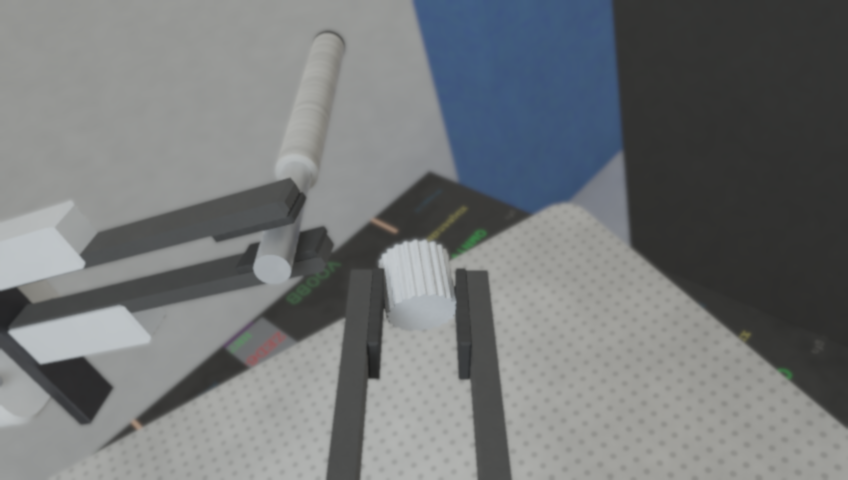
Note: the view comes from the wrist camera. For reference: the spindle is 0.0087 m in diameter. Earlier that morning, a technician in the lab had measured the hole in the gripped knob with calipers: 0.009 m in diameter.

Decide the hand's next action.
Tilt the gripped knob's back end 11 deg left and 18 deg towards the camera, pivoting on its leading end. Move the gripped knob 31.8 mm left and 11.1 mm away from the camera. Then guide it straight on.
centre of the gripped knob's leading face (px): x=413, y=260
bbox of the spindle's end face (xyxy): [253, 254, 290, 284]
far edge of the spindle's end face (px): x=271, y=284
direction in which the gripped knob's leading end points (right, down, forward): [-0.14, -0.81, 0.57]
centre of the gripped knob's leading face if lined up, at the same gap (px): x=269, y=280
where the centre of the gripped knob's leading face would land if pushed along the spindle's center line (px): x=413, y=249
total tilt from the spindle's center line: 21 deg
